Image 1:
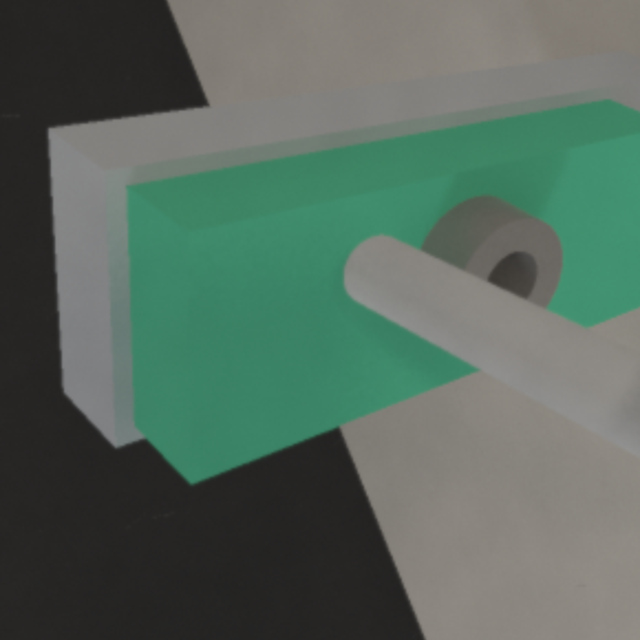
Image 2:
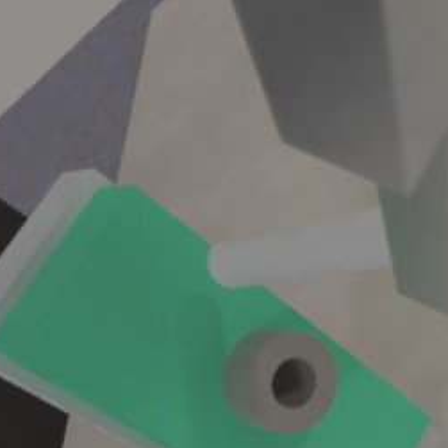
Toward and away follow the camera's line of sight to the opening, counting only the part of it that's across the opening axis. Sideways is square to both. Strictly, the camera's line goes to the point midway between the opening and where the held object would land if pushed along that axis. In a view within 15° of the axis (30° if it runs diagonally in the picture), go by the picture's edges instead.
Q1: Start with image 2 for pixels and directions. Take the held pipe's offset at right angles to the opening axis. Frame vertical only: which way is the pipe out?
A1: Toward the top

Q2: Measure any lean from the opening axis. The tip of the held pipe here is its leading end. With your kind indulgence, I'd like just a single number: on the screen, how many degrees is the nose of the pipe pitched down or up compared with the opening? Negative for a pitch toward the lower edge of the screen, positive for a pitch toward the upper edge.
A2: -6.8°

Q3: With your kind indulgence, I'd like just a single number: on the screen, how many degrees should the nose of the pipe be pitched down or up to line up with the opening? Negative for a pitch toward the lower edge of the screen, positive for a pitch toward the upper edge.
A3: +6.8°

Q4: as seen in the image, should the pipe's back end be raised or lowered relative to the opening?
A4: it should be lowered.

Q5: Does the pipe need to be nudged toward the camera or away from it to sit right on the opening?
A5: Away from it

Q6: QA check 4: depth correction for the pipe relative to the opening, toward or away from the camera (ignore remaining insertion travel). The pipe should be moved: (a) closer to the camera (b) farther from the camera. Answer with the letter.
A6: b

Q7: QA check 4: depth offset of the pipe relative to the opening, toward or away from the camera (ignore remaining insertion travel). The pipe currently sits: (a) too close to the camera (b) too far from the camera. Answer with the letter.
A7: a
